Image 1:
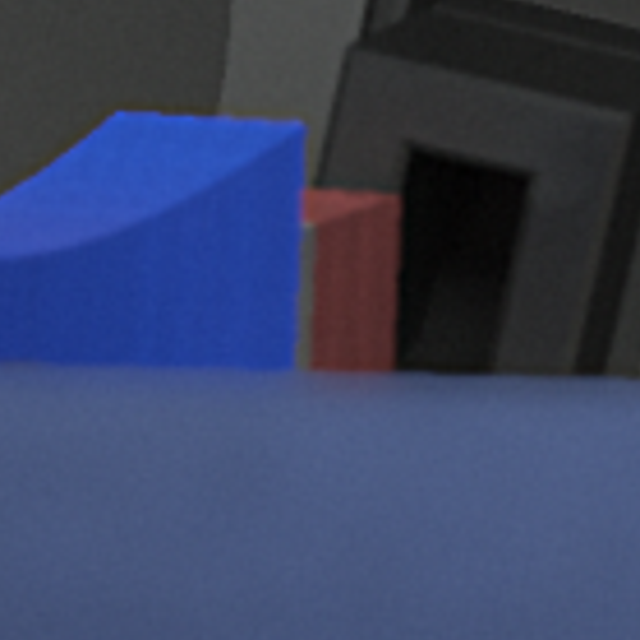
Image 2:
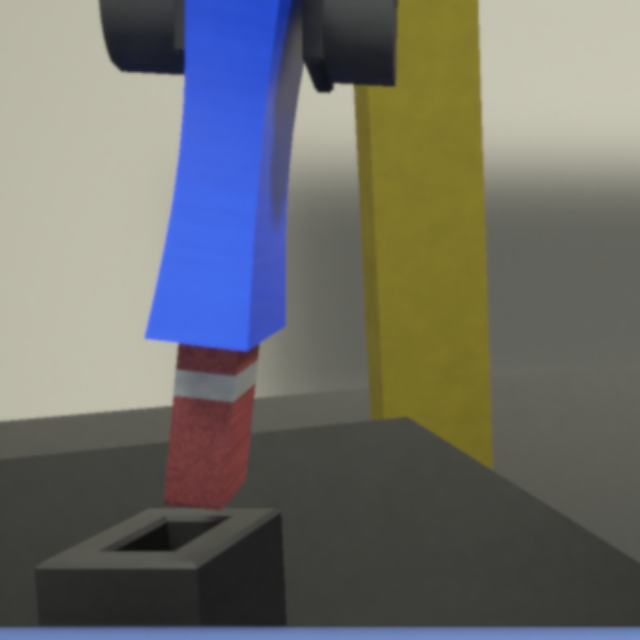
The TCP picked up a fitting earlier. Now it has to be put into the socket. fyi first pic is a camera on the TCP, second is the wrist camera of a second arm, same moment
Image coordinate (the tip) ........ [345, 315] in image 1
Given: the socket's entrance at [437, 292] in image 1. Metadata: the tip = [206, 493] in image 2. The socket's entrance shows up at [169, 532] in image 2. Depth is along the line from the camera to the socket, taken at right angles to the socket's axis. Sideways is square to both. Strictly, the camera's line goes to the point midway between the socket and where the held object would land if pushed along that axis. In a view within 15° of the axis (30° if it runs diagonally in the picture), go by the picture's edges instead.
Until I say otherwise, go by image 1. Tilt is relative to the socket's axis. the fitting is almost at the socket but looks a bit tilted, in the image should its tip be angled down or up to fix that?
its tip should be angled up.
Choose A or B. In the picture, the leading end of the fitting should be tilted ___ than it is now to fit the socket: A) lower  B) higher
B
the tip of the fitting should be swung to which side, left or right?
left
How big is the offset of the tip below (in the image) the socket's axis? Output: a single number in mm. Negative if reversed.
0
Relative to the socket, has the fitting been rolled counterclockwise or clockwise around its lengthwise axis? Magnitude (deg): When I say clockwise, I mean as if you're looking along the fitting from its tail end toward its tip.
counterclockwise, 11.0 degrees
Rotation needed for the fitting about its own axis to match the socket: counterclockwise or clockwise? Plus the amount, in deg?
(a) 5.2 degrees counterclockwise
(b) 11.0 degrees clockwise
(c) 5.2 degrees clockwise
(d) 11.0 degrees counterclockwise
b
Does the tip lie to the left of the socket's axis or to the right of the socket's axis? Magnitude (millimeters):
left, 3 mm
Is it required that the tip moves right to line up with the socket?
yes
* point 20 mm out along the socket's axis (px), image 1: [306, 406]
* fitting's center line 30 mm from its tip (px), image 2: [243, 112]
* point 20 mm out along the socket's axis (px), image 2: [153, 279]
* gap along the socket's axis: 3 mm
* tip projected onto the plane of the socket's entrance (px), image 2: [208, 529]
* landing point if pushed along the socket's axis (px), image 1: [364, 300]
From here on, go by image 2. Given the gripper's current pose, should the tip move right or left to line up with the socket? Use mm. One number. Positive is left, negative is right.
3
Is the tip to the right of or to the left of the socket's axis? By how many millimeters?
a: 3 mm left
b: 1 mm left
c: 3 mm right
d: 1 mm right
c
